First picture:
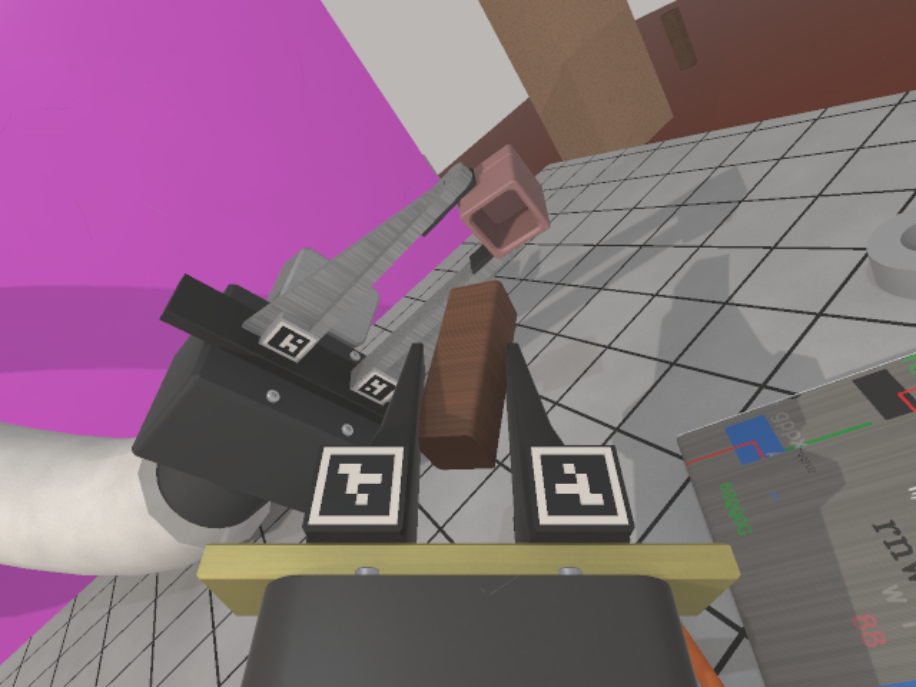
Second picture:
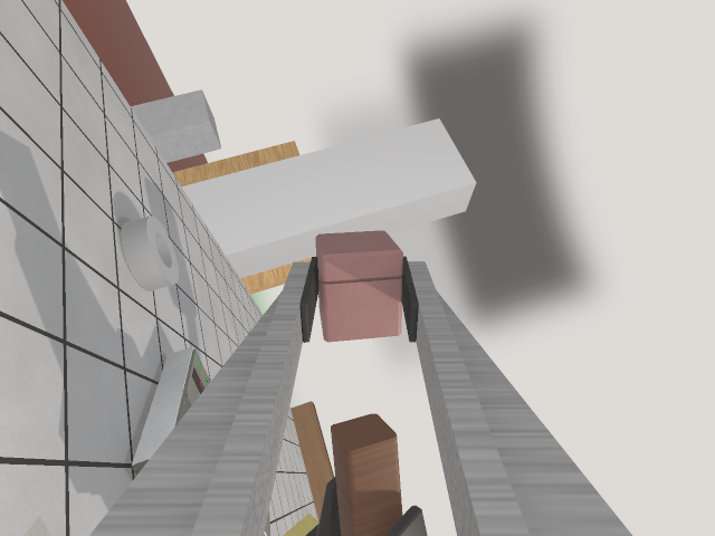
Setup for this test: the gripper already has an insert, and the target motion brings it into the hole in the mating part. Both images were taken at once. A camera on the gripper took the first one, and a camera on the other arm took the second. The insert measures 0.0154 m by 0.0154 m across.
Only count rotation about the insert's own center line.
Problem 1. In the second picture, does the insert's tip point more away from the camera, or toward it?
toward
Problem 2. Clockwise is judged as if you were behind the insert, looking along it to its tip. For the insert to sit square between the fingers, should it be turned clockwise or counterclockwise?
clockwise
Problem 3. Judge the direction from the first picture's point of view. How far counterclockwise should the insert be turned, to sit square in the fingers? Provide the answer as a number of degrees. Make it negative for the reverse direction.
-25
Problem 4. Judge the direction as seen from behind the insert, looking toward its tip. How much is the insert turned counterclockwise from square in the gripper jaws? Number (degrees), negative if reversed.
+25
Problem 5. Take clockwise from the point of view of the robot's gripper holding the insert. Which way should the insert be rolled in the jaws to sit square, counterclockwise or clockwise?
clockwise
